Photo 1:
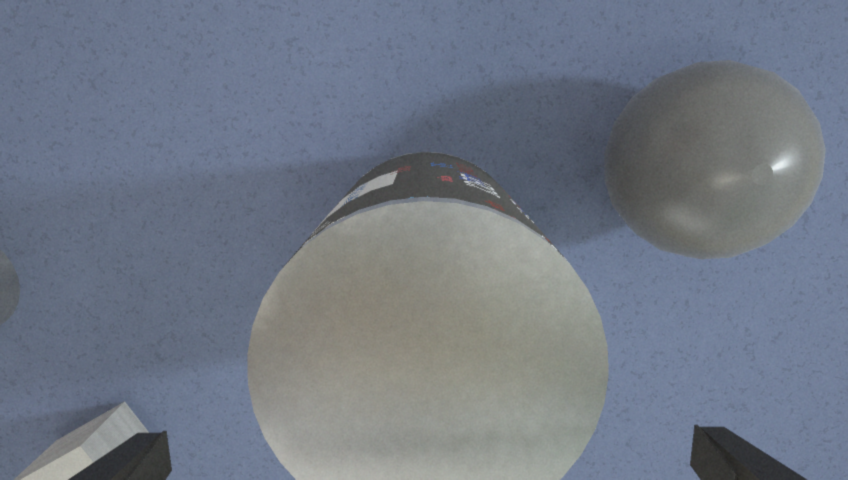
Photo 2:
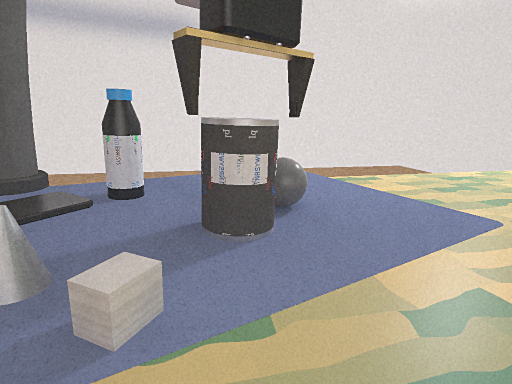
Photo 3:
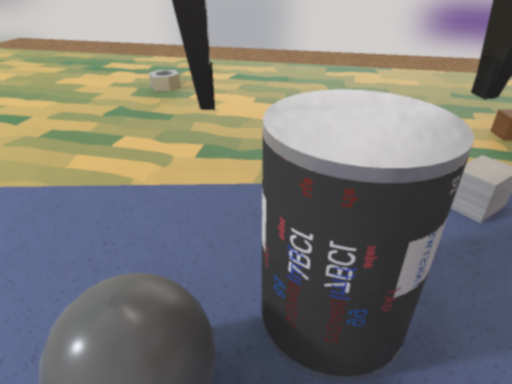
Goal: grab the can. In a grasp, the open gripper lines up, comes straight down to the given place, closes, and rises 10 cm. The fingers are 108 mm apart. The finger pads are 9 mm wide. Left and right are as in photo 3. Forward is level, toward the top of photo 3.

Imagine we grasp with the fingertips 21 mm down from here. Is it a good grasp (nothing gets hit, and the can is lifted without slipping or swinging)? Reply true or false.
true
